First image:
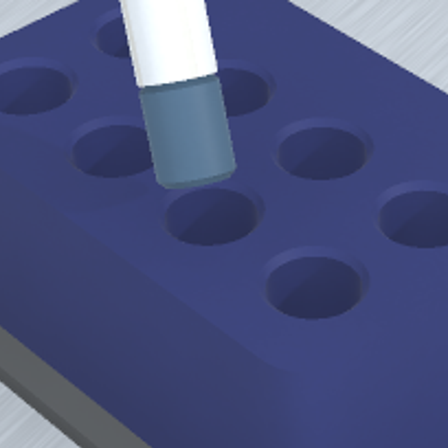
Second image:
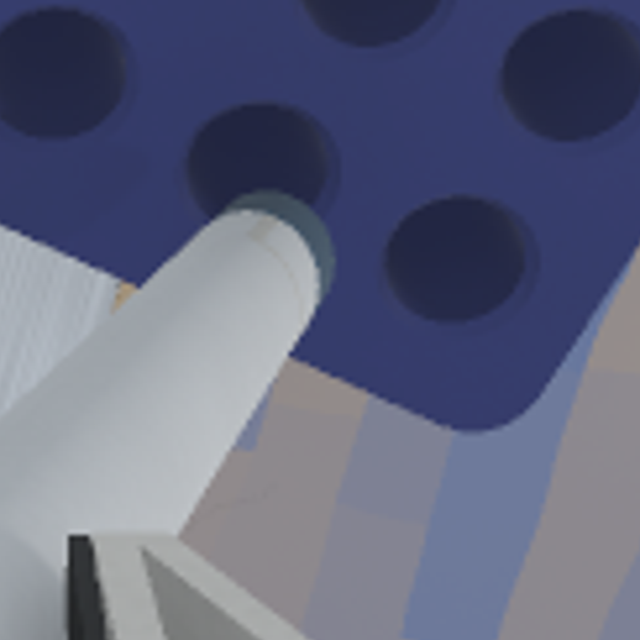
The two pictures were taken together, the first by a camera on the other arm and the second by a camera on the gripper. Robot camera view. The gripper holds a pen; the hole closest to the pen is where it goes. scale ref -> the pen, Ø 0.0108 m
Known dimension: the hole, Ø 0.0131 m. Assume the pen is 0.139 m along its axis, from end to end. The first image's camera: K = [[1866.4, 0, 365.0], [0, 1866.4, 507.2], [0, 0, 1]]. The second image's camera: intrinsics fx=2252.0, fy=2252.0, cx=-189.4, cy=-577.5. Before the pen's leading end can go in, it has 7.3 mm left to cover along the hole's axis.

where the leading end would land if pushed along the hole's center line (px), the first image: (201, 225)
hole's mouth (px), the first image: (210, 211)
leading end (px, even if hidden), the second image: (273, 253)
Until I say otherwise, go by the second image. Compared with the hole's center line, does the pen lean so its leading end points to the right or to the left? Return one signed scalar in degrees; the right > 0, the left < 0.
10
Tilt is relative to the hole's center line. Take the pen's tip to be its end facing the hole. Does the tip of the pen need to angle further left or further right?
Further left
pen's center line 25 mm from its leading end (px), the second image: (232, 302)
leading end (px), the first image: (198, 181)
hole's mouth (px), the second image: (259, 174)
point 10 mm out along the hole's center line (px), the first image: (206, 152)
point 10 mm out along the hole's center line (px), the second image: (281, 238)
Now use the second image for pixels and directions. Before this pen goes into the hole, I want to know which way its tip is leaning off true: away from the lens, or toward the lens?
Away from the lens
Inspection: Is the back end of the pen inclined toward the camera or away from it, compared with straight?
The back end is inclined 29° toward the camera.
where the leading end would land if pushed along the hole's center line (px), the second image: (257, 206)
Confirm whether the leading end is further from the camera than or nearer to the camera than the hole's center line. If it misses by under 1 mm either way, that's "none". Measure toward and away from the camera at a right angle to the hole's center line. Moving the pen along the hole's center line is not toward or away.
further
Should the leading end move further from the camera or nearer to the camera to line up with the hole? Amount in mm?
3 mm nearer
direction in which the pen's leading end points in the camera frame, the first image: [0.17, 0.94, 0.30]
